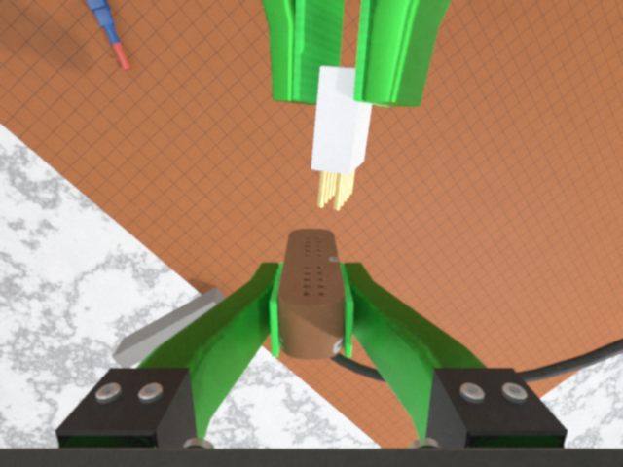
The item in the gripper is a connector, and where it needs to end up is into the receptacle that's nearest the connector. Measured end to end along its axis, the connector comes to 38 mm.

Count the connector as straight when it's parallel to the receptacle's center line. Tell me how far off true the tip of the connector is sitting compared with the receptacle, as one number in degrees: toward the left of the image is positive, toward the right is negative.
5°

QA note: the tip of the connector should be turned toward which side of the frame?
Right

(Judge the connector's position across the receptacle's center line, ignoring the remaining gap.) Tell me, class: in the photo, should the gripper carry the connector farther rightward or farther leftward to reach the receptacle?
It should carry it farther leftward.

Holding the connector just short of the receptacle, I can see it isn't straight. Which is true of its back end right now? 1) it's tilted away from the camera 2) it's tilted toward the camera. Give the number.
2

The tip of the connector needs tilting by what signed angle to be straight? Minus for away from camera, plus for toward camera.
+2°

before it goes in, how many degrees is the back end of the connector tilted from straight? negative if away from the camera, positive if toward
+2°
